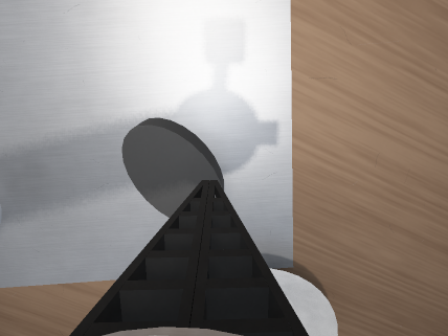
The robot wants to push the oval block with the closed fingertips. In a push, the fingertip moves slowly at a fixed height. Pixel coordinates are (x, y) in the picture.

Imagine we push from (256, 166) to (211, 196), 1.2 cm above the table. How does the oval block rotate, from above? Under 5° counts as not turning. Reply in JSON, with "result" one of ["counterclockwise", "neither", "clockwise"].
{"result": "clockwise"}
